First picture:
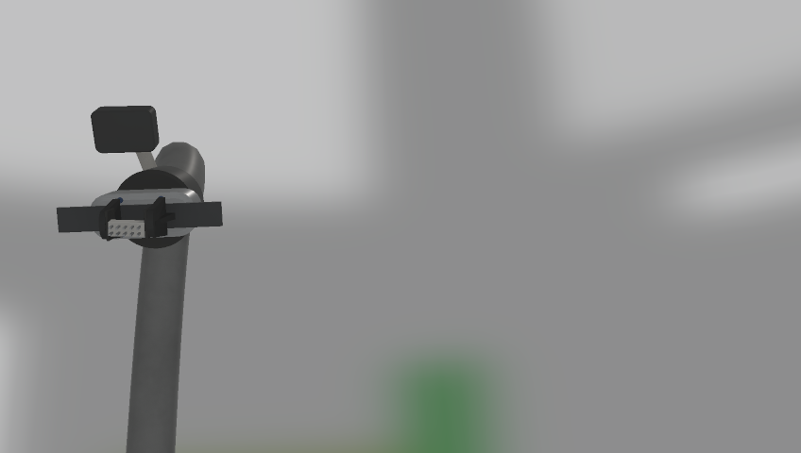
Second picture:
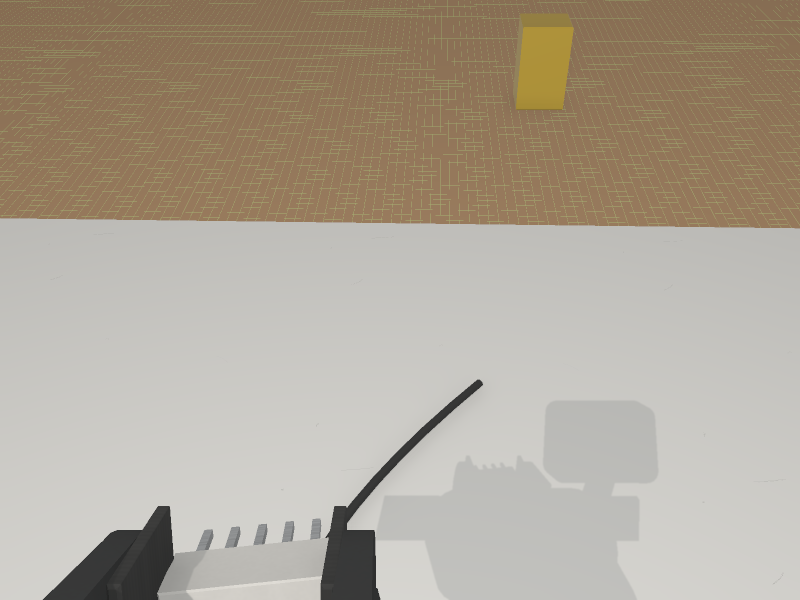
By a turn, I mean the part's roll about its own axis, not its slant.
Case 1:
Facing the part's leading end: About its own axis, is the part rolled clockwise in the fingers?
Yes
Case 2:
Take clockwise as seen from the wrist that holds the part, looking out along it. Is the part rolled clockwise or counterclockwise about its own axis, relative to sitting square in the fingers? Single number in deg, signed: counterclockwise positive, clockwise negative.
4
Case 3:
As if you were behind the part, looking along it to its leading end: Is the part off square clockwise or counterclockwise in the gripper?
Counterclockwise
